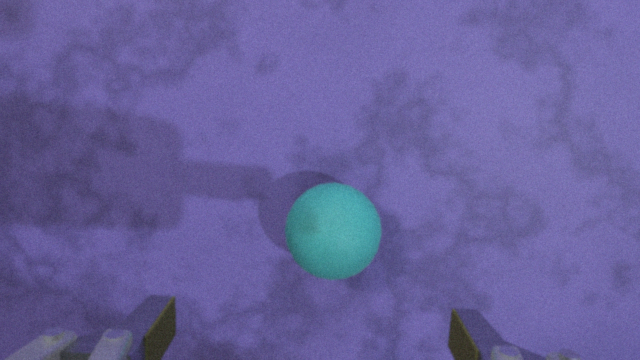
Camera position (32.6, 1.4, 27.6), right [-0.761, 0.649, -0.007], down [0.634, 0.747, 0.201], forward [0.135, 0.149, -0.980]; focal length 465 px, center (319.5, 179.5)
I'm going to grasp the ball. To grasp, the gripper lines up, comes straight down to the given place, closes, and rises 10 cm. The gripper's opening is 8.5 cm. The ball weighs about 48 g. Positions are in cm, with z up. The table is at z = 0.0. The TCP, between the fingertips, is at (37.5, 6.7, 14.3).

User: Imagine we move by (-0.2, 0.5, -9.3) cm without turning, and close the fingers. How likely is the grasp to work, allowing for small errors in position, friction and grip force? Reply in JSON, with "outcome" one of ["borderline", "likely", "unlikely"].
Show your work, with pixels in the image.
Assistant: Open fingertips: (242, 232) and (409, 239)
Their height above the table: 5.0 cm
Way in: clear.
The fingers overlap it by 0.3 cm from their tips.
They meet a corner or a slope.
That's too steep for friction to hold.
Answer: {"outcome": "unlikely"}
